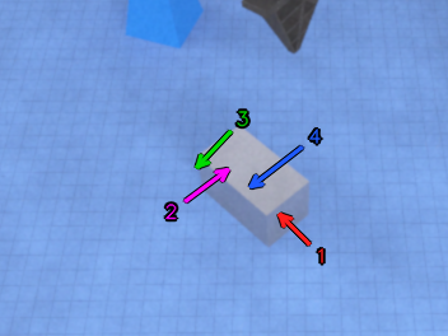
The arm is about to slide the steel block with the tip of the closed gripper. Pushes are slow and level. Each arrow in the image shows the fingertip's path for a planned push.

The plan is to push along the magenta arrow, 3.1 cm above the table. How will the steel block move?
It slides, and turns clockwise by about 25° (seen from above).
